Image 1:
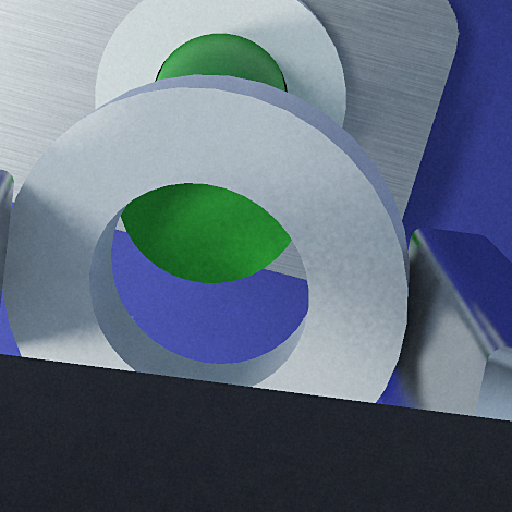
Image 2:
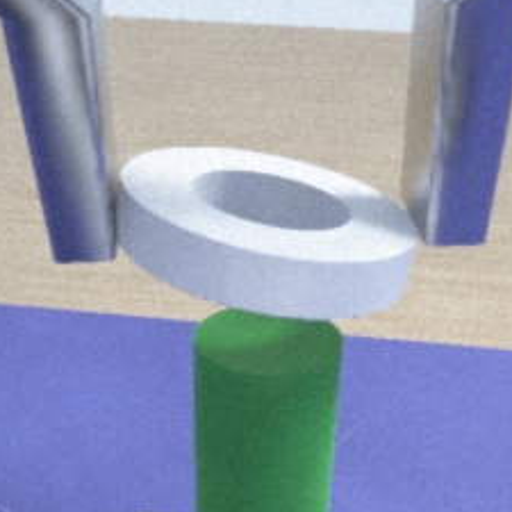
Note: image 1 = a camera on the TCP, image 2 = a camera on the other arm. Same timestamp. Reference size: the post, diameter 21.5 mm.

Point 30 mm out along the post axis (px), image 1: (201, 288)
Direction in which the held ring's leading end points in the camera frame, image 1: [0.21, -0.20, 0.96]
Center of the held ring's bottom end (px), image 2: (260, 253)
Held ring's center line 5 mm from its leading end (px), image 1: (202, 281)
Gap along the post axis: 10.8 mm
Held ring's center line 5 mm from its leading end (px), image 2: (267, 218)
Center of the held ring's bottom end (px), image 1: (212, 265)
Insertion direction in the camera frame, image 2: [-0.02, 0.81, 0.58]

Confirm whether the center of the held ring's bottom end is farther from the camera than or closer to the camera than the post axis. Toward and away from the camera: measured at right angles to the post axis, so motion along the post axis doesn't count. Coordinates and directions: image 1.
Farther

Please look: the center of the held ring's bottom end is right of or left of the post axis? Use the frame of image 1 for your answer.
Right
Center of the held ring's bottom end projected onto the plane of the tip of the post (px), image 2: (258, 322)
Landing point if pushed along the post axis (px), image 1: (214, 233)
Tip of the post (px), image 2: (268, 337)
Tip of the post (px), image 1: (210, 194)

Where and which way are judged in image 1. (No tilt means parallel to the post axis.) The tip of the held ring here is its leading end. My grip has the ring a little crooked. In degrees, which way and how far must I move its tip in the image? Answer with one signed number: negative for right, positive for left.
10°

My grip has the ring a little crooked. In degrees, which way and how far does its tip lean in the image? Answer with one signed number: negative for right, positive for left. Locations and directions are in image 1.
-10°

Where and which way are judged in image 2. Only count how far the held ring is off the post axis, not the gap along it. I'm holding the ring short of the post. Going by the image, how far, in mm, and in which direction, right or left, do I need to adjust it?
1.5 mm, right
